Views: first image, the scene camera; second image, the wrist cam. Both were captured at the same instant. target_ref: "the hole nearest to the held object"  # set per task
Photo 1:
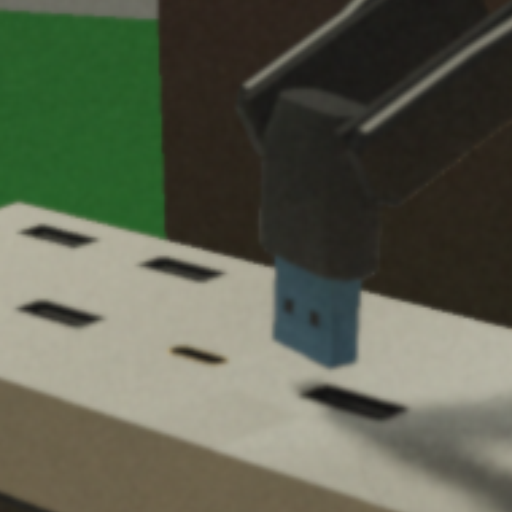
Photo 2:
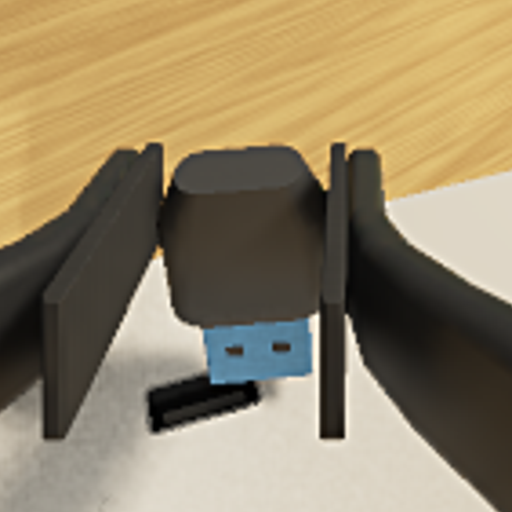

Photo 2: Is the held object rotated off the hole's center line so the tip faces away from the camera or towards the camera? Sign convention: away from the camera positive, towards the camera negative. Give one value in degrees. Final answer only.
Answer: +1

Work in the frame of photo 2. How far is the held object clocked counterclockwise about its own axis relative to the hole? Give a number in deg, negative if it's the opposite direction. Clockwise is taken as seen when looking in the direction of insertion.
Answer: -13

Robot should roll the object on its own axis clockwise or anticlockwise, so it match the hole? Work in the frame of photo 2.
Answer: anticlockwise
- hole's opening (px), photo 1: (353, 402)
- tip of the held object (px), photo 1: (314, 352)
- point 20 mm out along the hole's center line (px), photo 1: (354, 244)
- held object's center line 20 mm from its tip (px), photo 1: (320, 195)
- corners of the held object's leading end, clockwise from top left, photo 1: (271, 341), (300, 334), (358, 364), (329, 371)
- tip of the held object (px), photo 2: (262, 362)
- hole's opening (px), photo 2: (203, 396)
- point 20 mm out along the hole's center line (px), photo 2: (190, 277)
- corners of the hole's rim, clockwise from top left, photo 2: (146, 391), (251, 361), (260, 400), (151, 433)
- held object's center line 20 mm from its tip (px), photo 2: (248, 244)
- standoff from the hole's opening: 4.4 mm
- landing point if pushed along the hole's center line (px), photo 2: (263, 387)
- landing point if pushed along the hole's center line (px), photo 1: (314, 386)

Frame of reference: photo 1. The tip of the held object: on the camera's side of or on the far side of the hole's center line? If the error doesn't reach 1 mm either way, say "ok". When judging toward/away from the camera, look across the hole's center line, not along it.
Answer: far side

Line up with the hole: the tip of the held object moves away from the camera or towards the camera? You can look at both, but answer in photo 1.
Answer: towards

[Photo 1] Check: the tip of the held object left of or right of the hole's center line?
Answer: left

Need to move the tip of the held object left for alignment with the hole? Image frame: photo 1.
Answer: no
